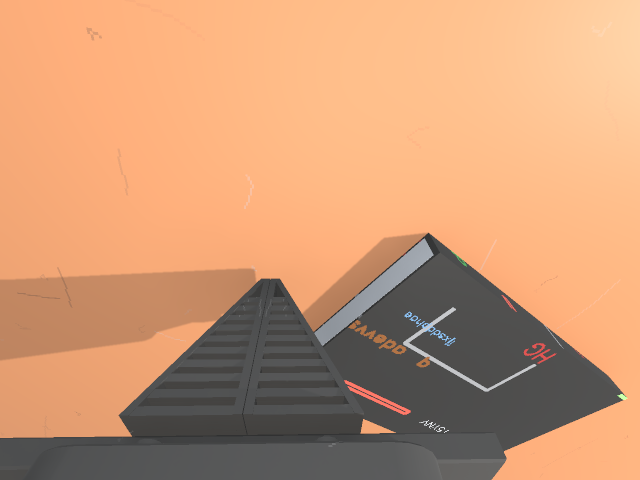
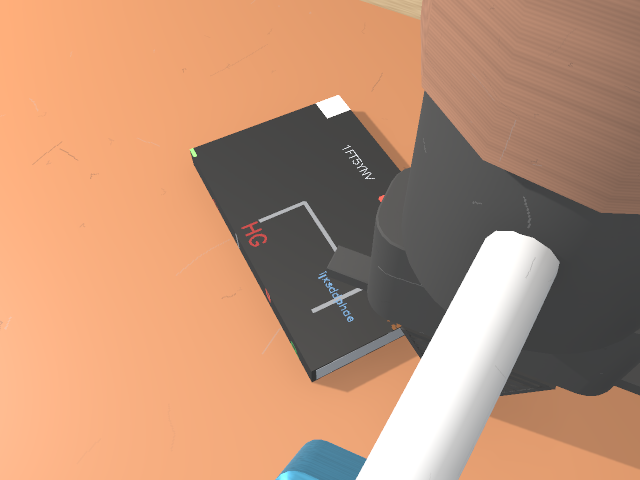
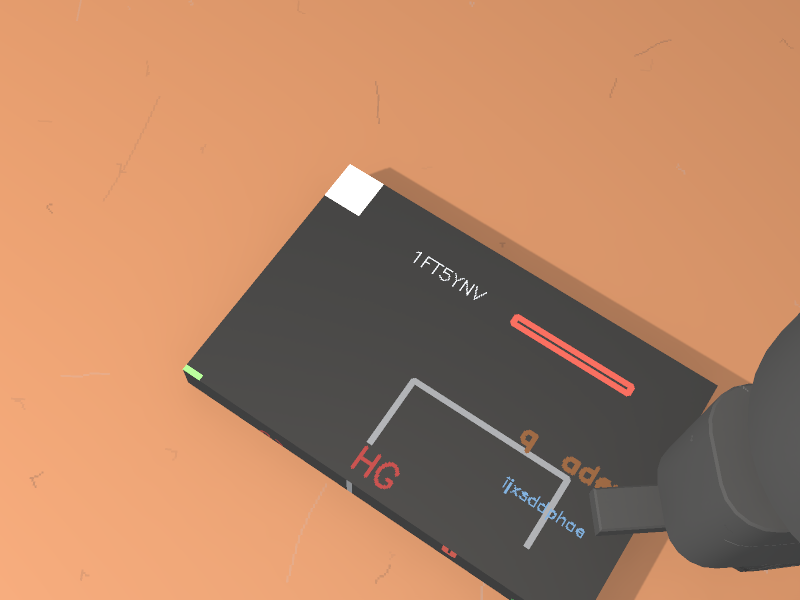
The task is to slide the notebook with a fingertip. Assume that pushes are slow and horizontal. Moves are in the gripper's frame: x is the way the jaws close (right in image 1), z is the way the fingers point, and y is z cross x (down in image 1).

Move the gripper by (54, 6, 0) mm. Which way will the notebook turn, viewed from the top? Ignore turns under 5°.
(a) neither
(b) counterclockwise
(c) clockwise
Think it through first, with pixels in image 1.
The push goes from (272, 297) to (420, 309).
In image 1, it goes mostly right.
The center of mass is at (455, 379).
The push's line passes above the center of mass.
Pushing right, above the center of mass, turns it clockwise.
Answer: c
